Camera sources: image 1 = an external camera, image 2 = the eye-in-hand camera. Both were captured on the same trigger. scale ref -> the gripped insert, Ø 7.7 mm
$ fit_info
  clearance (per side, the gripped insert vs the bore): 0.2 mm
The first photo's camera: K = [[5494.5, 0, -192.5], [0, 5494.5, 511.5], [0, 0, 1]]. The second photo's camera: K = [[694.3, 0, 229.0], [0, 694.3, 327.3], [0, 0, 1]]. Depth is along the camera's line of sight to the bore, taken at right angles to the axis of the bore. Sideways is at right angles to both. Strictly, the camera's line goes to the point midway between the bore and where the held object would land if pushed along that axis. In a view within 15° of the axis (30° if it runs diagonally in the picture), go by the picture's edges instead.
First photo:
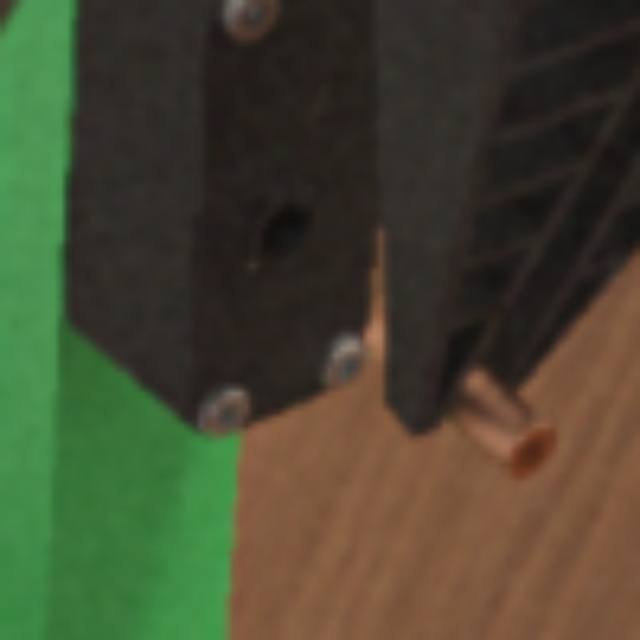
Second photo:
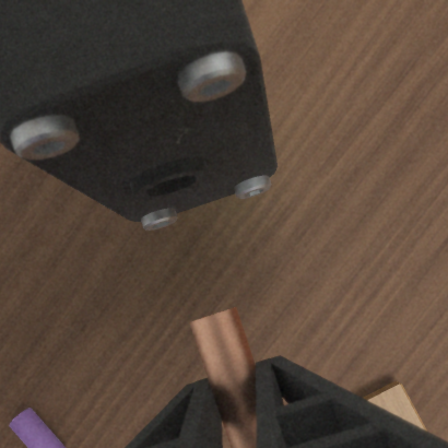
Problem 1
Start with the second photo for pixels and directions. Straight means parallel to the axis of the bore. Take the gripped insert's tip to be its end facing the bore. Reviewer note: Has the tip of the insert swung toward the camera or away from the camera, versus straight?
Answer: The tip has swung 3° toward the camera.
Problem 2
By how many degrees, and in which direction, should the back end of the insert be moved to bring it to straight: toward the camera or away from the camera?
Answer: 3°, toward the camera
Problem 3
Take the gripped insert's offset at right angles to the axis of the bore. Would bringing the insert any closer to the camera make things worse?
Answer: No
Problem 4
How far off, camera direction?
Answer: 2.2 mm too far from the camera.
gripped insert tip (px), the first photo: [389, 328]
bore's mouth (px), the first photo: [287, 230]
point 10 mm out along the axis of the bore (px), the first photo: [338, 270]
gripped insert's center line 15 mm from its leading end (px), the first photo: [469, 397]
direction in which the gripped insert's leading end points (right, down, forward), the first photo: [-0.56, -0.56, 0.61]
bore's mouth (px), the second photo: [172, 186]
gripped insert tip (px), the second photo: [212, 314]
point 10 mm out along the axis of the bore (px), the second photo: [191, 248]
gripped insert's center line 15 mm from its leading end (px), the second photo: [243, 406]
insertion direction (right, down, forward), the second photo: [-0.30, -0.95, 0.02]
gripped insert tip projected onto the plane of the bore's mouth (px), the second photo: [172, 189]
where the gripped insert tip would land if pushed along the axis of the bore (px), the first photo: [284, 246]
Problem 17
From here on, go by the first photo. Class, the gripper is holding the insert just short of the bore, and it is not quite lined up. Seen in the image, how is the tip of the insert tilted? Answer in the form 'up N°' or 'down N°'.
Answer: up 2°
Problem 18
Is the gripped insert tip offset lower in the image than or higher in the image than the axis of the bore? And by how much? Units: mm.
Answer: 1.7 mm lower
